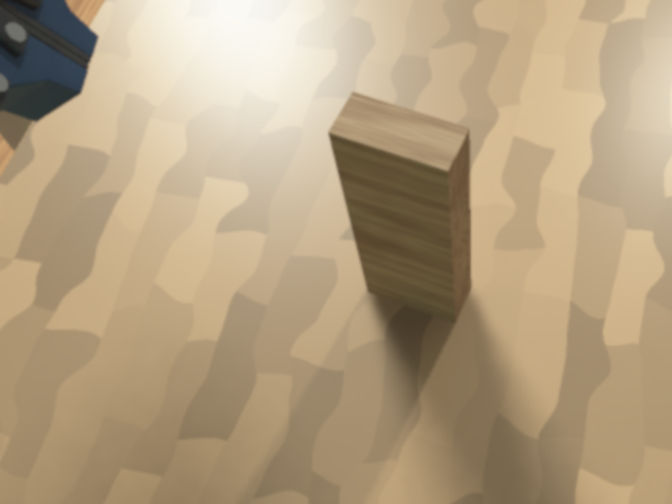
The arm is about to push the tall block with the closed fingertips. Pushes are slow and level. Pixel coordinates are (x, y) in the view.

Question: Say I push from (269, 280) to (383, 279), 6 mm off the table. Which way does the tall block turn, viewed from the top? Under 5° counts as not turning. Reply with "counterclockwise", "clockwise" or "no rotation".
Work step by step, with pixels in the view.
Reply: In the view, it goes mostly right.
The center of mass is at (410, 222). Projected to the push's height, it's at (418, 281).
The push's line passes through the center of mass.
Pushing right, through the center of mass, slides it with almost no turn.
Answer: no rotation
